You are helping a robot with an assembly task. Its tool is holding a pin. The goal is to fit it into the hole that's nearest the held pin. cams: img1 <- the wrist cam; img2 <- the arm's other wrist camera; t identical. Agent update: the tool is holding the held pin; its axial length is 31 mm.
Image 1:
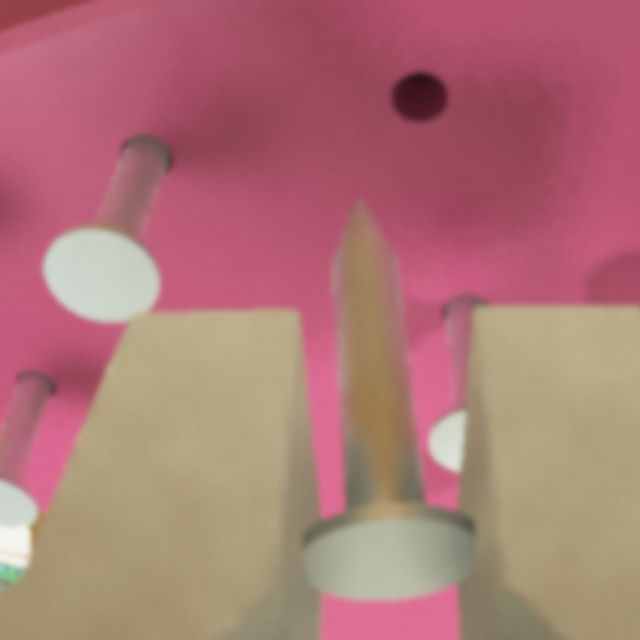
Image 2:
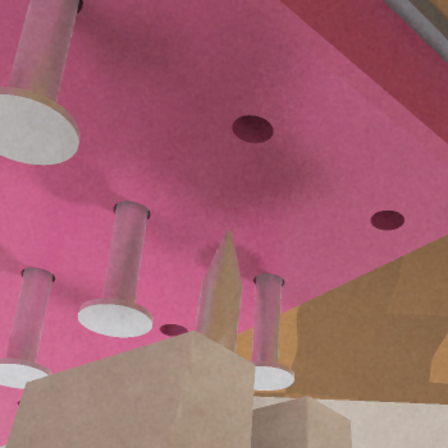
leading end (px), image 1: x=359, y=202
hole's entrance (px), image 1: x=419, y=97
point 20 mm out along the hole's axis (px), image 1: x=430, y=211
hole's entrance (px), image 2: x=252, y=129
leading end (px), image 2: x=229, y=231
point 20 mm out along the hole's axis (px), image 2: x=244, y=247
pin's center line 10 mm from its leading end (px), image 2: x=219, y=306
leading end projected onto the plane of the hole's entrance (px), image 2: x=239, y=98
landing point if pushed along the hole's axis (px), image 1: x=362, y=79

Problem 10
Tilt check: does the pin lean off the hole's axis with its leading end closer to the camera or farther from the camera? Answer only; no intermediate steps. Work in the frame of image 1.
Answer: closer

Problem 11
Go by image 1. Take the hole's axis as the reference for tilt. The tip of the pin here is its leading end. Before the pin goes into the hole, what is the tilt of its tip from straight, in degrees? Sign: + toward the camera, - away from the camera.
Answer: +6°

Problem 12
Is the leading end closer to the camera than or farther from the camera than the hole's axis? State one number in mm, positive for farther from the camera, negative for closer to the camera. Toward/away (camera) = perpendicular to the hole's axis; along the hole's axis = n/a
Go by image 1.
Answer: -2.3

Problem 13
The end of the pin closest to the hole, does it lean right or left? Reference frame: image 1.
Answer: It leans left.

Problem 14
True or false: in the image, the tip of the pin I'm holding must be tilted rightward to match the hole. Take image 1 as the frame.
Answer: True

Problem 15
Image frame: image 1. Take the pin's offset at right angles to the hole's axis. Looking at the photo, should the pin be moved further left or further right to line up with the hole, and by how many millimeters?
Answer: Further right, 5.6 mm

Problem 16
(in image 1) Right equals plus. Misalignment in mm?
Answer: -5.6 mm

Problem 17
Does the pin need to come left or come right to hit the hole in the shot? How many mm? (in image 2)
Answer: Right, 2.1 mm

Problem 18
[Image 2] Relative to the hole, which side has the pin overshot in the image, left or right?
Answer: Left
